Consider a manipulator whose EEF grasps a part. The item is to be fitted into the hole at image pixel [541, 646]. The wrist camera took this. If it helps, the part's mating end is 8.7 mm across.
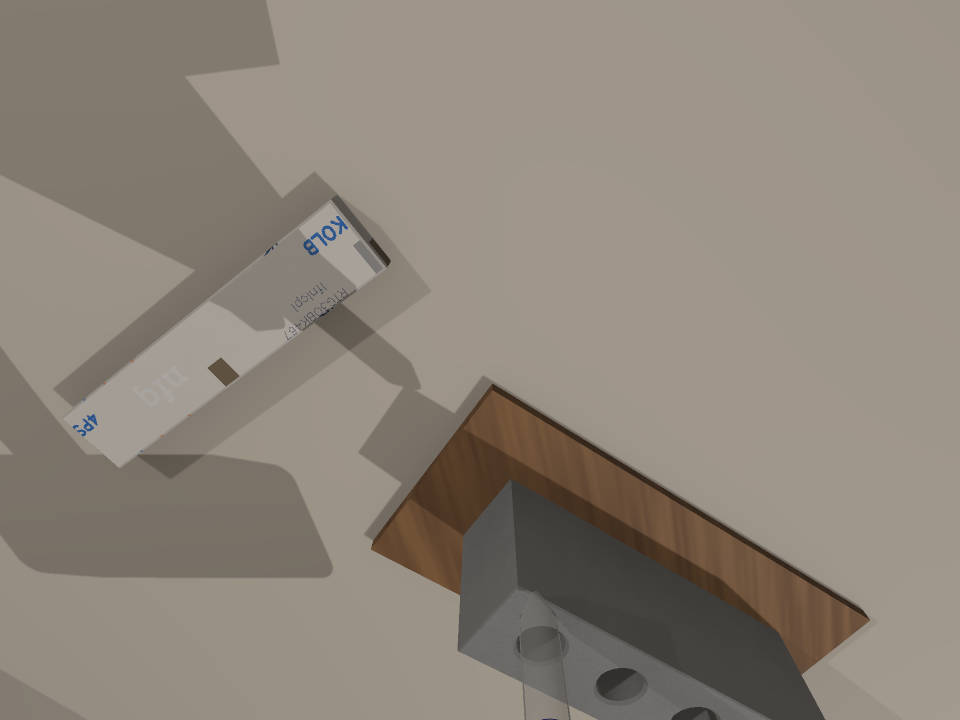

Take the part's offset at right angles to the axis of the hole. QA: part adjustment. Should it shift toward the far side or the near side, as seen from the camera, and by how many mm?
Far side, 18.2 mm
